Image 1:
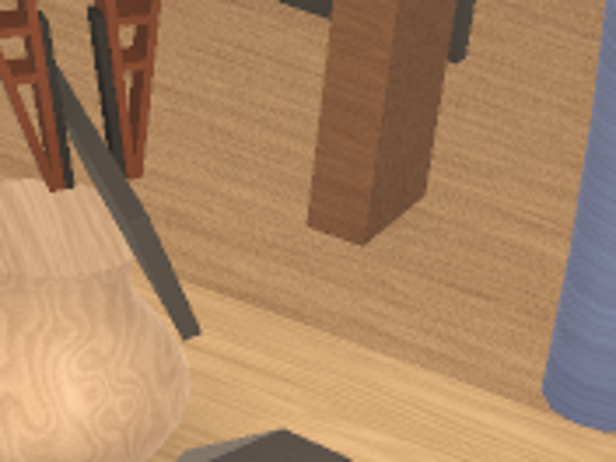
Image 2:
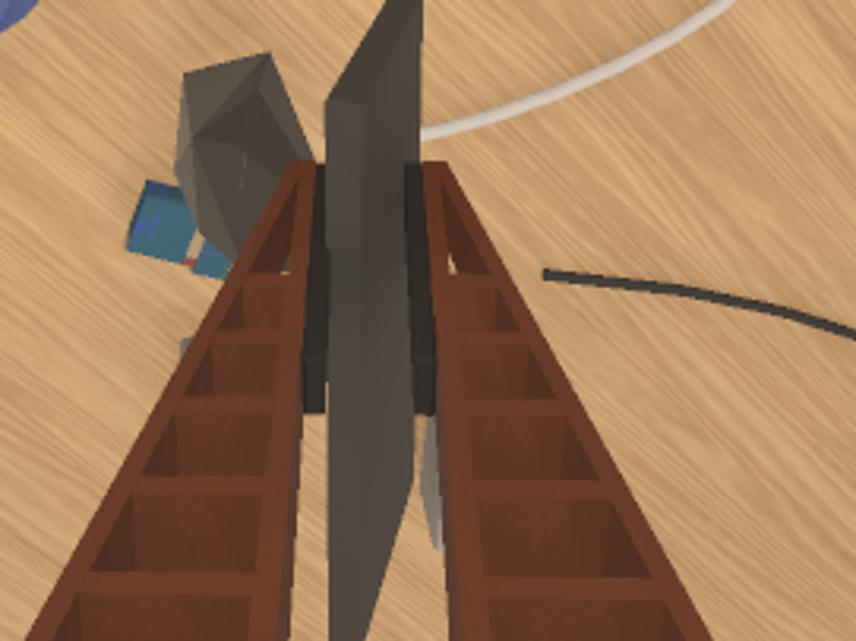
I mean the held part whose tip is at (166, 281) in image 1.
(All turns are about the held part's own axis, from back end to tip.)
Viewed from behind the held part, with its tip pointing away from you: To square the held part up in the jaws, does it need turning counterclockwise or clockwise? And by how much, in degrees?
15° counterclockwise
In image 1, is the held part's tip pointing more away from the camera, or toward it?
toward
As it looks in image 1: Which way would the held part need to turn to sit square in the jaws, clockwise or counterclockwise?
clockwise
